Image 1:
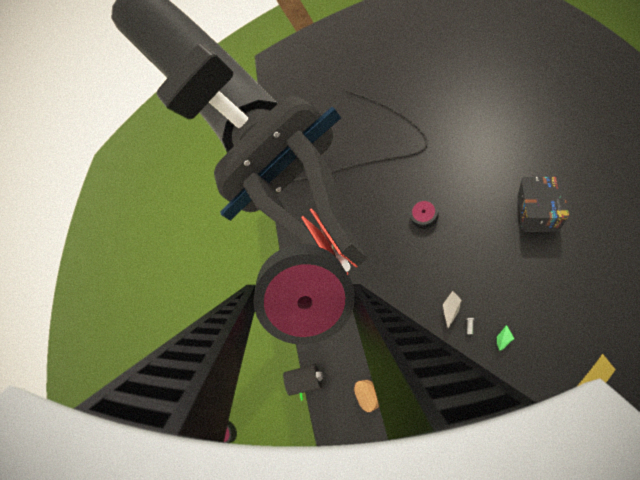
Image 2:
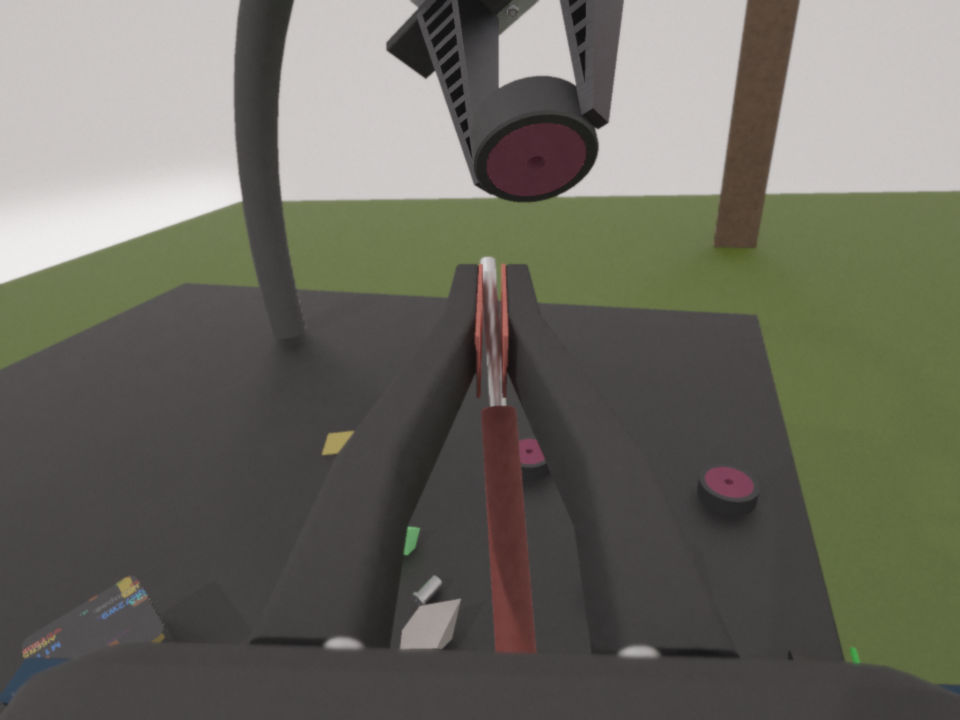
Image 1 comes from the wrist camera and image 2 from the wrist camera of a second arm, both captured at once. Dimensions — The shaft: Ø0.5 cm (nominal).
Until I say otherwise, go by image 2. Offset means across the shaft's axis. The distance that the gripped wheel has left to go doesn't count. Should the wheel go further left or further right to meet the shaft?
left
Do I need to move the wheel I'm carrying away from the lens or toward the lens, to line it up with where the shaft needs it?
I need to move it away from the lens.
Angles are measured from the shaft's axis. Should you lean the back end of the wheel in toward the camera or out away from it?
toward
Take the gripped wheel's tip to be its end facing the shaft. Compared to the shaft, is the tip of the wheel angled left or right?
Right.
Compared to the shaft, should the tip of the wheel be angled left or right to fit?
Left.
